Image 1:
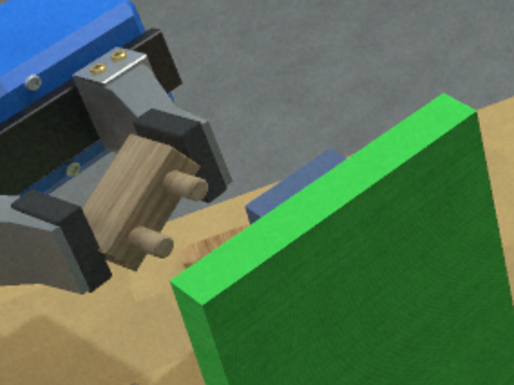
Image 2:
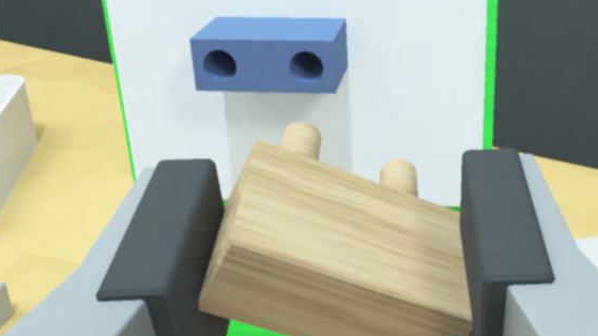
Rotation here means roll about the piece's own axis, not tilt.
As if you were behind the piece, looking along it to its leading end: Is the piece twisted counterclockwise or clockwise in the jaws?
clockwise
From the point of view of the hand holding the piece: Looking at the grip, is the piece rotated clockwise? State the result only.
yes
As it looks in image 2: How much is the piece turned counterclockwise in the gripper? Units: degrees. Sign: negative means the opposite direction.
-28
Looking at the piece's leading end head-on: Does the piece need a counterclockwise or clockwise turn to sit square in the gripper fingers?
clockwise
